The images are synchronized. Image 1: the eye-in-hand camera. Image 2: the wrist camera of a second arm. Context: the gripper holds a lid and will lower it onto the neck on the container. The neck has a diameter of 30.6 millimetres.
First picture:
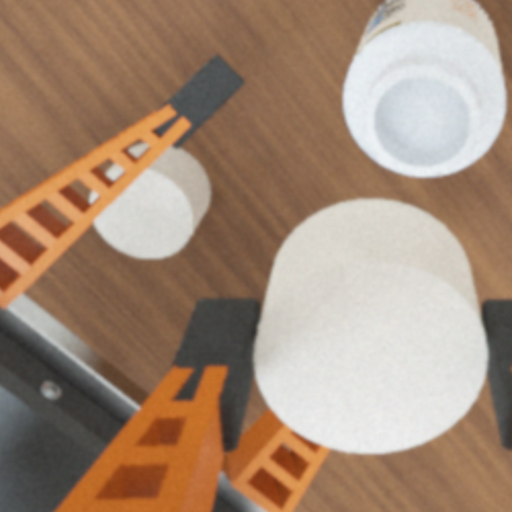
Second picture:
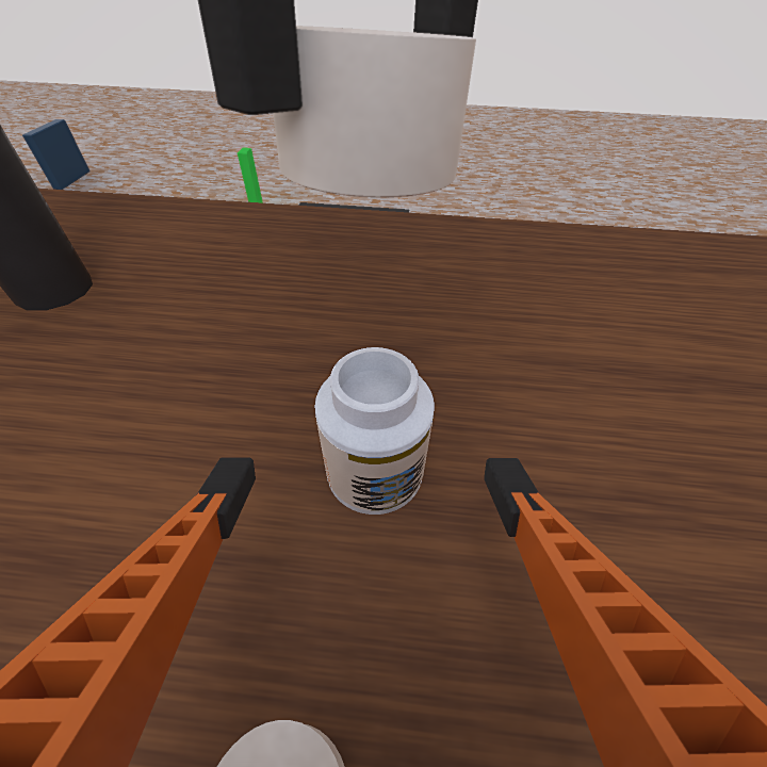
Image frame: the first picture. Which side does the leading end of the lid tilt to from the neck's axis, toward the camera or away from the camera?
away
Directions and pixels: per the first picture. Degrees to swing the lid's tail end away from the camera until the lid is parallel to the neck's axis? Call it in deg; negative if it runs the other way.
3
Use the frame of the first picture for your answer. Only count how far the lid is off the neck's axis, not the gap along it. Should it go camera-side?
Yes.
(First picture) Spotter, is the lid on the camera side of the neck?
No
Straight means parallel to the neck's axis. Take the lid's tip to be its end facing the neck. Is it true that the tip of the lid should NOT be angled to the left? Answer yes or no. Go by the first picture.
yes
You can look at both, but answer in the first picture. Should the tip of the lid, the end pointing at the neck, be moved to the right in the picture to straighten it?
Yes
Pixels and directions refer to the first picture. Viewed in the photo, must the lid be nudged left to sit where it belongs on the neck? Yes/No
No
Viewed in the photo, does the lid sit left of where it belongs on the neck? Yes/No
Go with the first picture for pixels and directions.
Yes
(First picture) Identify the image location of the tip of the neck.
x=422, y=123
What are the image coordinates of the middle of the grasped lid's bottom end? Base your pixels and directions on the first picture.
x=371, y=288
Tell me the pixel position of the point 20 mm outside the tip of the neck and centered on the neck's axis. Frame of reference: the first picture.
x=418, y=155
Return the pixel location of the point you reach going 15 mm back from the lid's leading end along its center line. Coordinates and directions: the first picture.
x=371, y=338
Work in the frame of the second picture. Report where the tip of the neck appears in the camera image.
x=374, y=376
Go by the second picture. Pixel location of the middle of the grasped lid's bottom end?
x=368, y=169
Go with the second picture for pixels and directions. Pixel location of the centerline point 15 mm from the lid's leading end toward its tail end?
x=370, y=76
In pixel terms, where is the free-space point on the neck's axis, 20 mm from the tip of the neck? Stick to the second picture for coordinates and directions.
x=374, y=331
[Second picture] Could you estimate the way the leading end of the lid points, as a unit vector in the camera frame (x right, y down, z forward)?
[-0.05, 0.74, 0.68]
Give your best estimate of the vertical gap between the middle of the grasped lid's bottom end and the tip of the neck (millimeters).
68.7 mm
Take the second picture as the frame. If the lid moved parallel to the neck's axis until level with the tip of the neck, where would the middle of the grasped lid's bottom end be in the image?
x=371, y=392
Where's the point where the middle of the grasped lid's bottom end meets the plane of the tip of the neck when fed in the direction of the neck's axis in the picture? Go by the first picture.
x=398, y=136
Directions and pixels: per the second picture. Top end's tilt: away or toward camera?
away
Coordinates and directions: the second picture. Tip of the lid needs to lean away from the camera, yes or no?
Yes
